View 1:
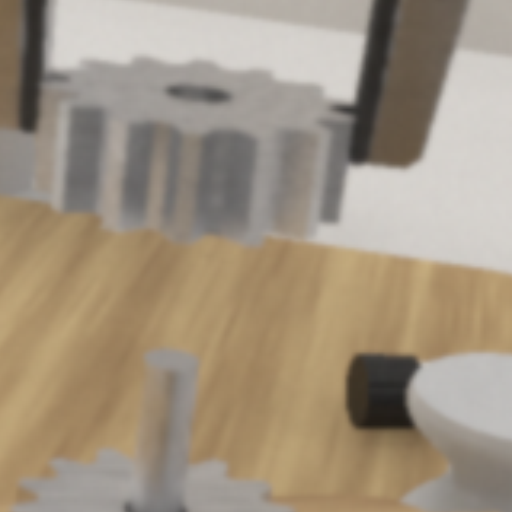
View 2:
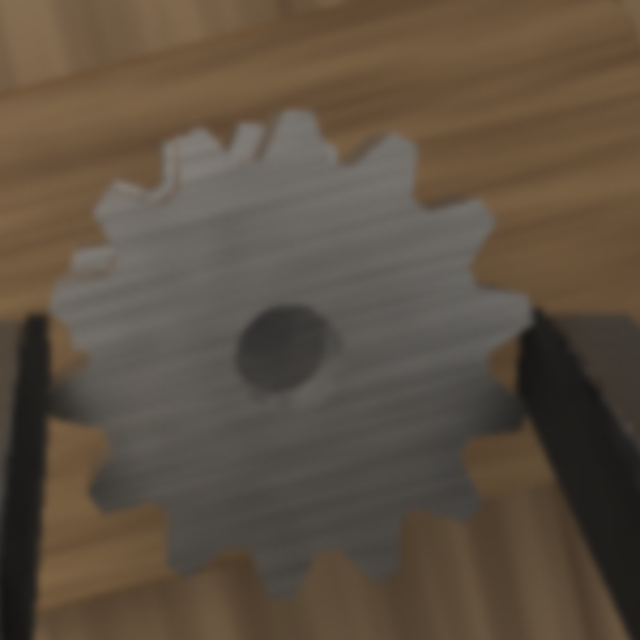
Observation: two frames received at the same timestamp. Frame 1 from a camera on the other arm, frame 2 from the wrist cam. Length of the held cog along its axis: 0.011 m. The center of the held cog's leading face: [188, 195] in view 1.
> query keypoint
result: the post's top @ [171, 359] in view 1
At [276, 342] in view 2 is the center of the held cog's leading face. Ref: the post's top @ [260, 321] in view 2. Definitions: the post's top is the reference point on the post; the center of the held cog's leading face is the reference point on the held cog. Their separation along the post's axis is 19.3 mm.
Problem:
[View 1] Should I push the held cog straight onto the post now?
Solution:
Yes. It's lined up and straight, so guide it straight on.
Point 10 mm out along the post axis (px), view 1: [180, 276]
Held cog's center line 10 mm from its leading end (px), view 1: [197, 105]
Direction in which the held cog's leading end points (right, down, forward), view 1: [-0.10, 0.92, 0.38]
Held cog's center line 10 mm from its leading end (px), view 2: [288, 356]
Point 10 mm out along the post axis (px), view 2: [269, 332]
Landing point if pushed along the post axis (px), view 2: [258, 319]
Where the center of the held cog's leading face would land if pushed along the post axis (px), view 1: [170, 358]
